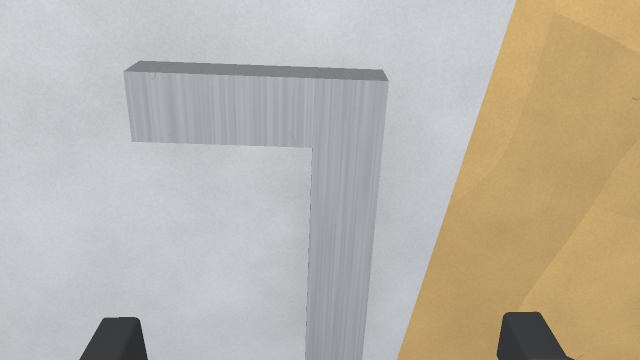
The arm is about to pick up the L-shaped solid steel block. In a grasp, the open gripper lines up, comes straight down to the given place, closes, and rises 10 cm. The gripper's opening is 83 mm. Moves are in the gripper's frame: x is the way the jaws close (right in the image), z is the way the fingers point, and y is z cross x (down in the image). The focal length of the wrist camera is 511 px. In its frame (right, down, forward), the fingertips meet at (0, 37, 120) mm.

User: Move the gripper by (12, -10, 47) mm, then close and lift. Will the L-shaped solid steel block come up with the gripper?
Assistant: Yes

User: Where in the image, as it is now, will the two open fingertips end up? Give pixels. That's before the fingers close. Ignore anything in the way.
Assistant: (224, 206) and (492, 203)

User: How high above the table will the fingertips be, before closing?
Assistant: 9 mm
